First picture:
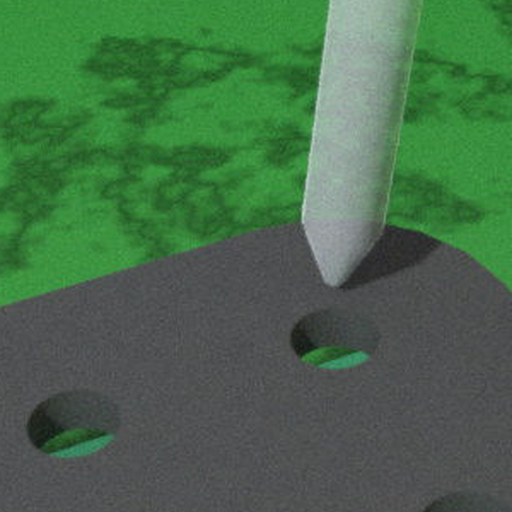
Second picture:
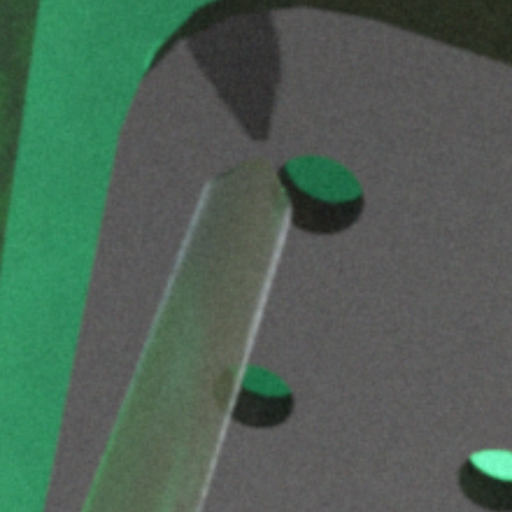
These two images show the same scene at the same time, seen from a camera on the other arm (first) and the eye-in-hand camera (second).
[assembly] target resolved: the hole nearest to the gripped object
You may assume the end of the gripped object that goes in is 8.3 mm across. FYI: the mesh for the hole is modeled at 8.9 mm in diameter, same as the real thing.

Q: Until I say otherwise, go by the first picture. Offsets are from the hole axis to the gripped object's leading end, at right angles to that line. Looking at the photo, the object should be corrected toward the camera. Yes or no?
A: Yes

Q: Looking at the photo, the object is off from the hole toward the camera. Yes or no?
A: No
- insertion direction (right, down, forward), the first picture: [0.06, 0.83, 0.56]
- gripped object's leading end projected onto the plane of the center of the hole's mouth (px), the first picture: x=334, y=295
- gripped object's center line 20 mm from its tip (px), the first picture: x=358, y=118
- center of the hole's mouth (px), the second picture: x=317, y=195
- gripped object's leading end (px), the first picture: x=334, y=279
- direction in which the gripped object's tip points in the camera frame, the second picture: [0.23, -0.70, 0.67]
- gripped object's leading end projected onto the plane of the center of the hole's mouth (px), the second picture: x=265, y=153
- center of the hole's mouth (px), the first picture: x=334, y=337
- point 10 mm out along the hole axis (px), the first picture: x=332, y=259

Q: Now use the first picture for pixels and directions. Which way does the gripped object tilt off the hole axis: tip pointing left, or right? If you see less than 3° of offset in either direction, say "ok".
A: left

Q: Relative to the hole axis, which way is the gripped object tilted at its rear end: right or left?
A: right
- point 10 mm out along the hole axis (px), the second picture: x=290, y=263
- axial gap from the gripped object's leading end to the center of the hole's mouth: 0.0022 m
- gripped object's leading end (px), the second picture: x=259, y=167
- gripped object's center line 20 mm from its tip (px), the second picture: x=218, y=288

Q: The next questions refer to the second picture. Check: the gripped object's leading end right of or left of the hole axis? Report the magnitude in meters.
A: 0.0059 m left

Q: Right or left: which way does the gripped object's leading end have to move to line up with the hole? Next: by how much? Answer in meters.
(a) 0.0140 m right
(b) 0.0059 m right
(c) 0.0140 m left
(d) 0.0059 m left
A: b

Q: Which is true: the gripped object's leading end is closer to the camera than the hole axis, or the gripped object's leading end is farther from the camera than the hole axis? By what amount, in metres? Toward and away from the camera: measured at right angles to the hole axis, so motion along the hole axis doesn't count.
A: 0.0022 m closer

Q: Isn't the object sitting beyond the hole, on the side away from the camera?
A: No
